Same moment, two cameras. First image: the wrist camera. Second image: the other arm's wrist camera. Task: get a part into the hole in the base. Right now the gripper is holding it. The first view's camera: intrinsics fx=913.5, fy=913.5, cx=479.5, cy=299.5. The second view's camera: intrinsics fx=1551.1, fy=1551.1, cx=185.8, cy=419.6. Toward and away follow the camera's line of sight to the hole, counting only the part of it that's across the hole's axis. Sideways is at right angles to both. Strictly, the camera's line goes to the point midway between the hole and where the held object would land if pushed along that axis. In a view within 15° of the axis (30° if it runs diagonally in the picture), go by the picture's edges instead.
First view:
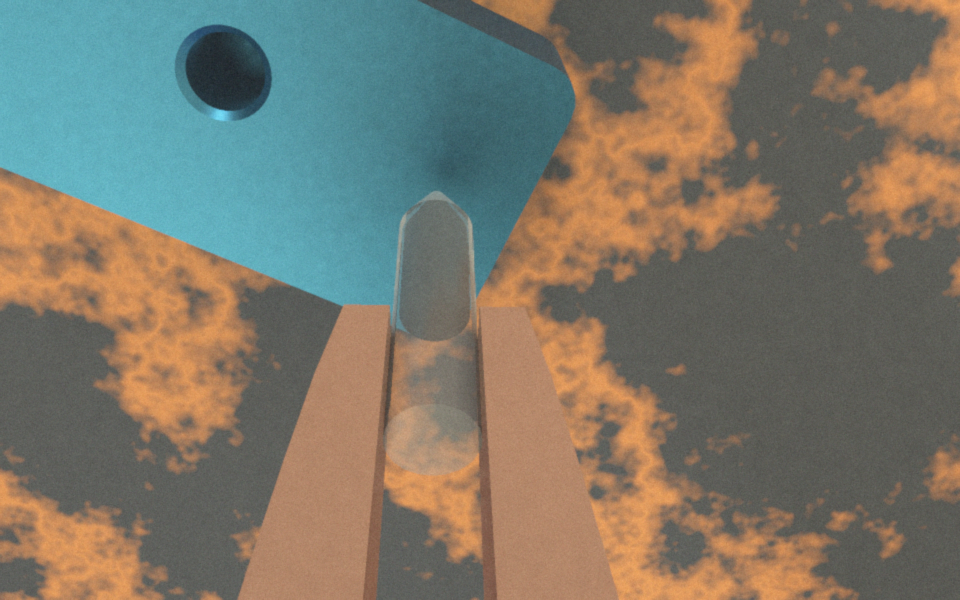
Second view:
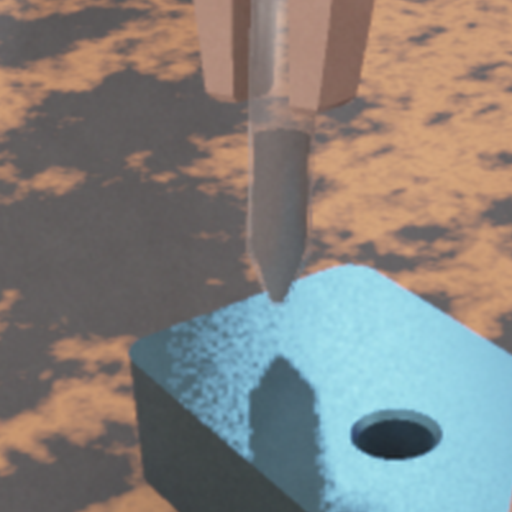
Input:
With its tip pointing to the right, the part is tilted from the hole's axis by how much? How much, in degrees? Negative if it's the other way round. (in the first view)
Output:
-6

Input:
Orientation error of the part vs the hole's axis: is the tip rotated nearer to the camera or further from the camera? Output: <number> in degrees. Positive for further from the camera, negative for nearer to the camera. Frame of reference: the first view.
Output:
-8

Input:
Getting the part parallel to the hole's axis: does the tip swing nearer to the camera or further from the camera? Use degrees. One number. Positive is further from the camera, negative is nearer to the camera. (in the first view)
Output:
8

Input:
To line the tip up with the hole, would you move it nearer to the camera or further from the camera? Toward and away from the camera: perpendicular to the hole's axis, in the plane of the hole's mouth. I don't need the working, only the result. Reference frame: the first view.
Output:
Nearer
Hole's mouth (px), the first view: (223, 74)
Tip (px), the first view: (436, 198)
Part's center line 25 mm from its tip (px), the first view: (435, 280)
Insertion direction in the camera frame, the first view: [-0.01, -0.44, 0.90]
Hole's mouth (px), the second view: (395, 433)
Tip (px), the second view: (277, 304)
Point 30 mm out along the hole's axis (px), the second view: (394, 284)
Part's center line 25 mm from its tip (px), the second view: (280, 179)
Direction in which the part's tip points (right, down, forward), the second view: [0.00, 0.91, 0.42]
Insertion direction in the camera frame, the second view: [0.08, 0.83, 0.55]
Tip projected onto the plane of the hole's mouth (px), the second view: (279, 334)
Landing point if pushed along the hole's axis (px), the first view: (437, 185)
